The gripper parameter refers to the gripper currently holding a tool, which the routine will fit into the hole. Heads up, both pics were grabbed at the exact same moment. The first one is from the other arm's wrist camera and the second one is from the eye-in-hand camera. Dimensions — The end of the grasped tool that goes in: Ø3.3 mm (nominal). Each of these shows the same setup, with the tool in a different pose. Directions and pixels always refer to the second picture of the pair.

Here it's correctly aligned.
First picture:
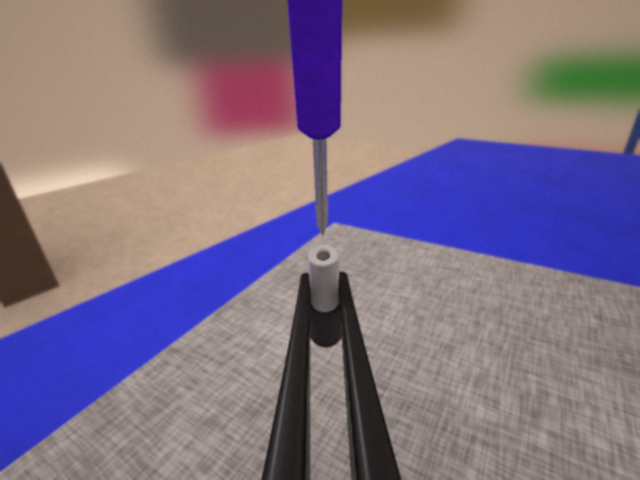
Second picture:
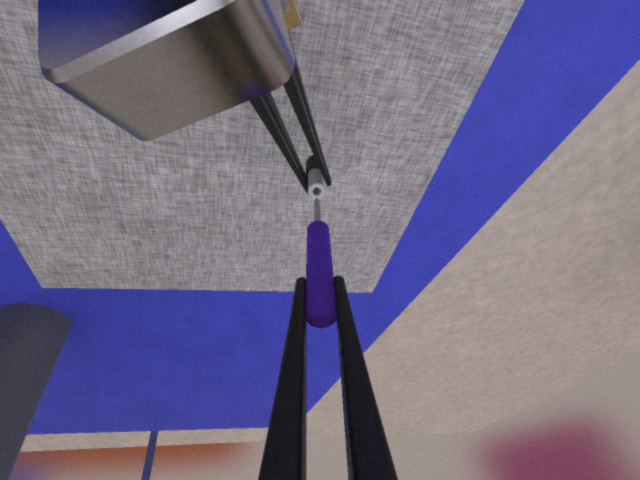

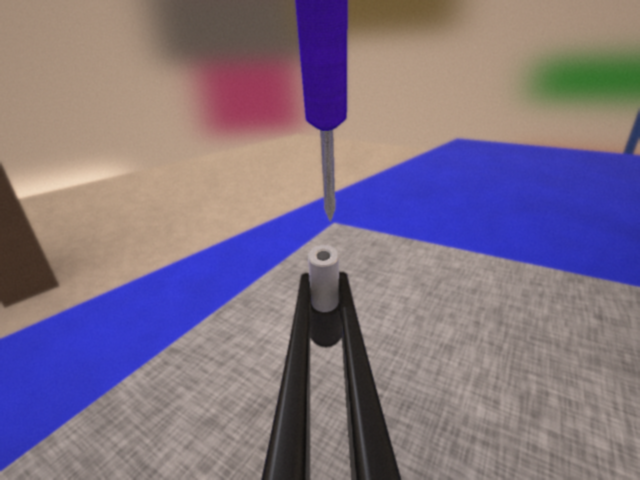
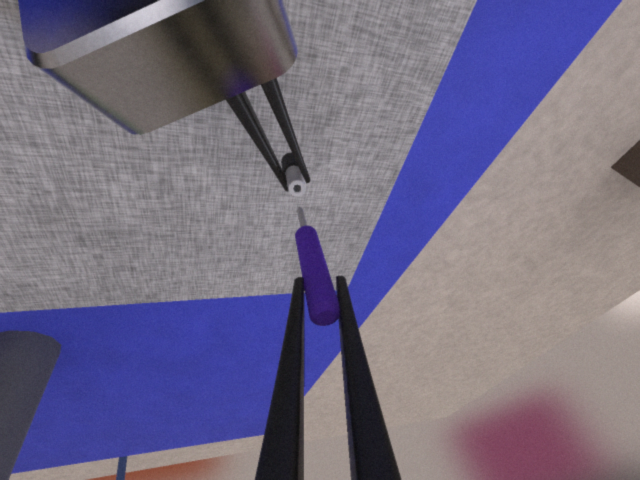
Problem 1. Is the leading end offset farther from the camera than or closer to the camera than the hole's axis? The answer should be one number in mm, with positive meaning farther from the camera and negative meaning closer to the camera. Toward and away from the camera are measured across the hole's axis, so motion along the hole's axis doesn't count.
6.5
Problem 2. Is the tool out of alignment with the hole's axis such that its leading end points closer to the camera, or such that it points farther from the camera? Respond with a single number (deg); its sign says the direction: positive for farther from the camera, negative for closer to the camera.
3
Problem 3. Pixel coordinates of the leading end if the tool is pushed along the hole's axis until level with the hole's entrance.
[297, 200]

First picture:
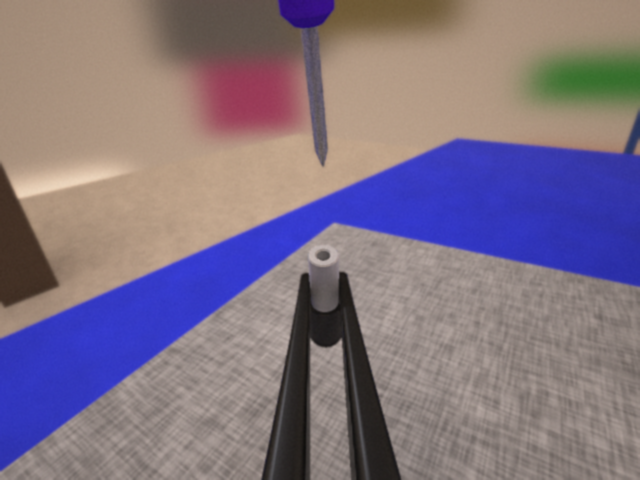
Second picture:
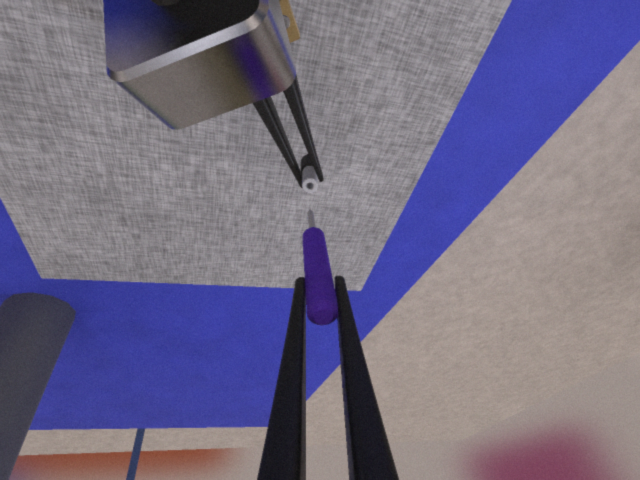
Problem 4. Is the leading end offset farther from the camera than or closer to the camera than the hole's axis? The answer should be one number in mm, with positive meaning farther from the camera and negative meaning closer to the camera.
1.1
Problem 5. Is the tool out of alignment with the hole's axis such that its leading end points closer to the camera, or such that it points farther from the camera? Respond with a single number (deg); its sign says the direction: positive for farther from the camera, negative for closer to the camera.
4
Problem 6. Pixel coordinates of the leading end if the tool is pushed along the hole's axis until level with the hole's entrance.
[309, 187]

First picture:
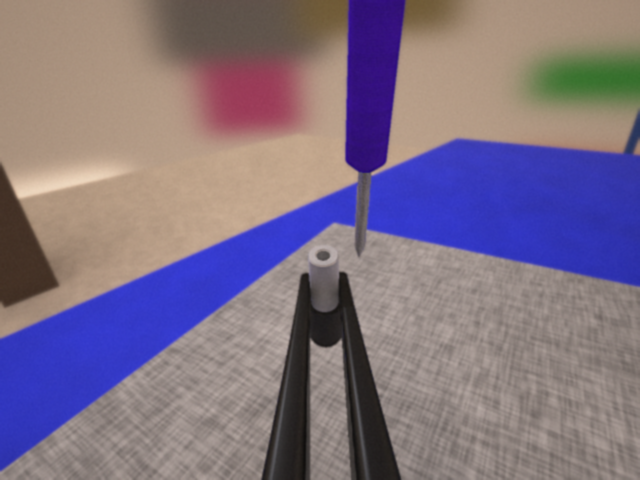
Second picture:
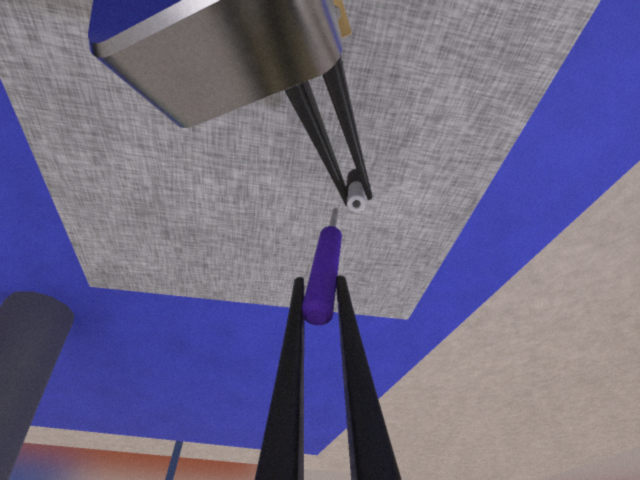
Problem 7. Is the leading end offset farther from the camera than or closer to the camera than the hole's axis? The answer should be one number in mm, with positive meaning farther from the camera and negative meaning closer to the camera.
2.9
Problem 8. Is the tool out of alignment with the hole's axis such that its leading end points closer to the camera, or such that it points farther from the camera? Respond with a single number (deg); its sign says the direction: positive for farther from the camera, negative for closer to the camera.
1
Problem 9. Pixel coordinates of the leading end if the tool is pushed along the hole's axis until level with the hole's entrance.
[335, 207]

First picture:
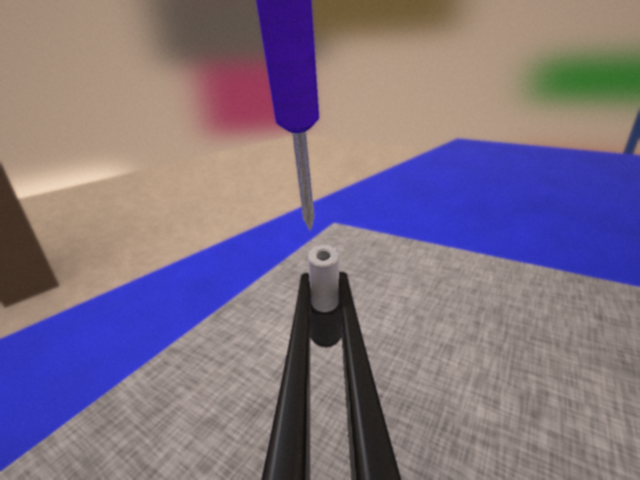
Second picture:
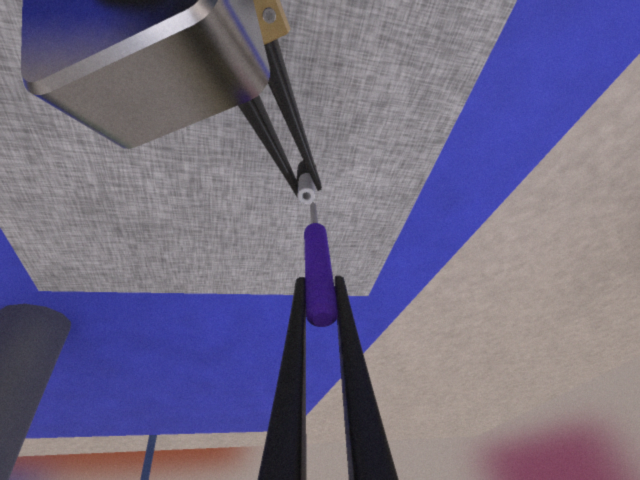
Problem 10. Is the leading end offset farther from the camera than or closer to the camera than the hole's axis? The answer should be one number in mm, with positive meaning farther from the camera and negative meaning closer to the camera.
-0.9
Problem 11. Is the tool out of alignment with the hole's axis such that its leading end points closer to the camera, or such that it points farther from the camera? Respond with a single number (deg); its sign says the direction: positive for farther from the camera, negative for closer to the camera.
1
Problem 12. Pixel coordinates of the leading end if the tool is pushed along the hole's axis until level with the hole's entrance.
[312, 194]
